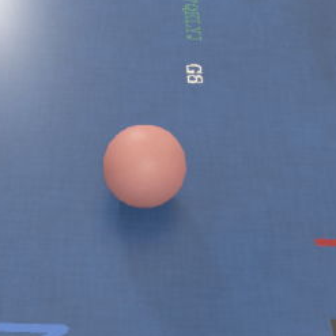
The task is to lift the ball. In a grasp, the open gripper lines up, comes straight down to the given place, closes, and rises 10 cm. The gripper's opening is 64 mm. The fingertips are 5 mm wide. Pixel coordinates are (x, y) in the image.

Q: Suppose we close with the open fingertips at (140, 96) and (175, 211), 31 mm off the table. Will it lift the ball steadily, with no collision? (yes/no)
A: no
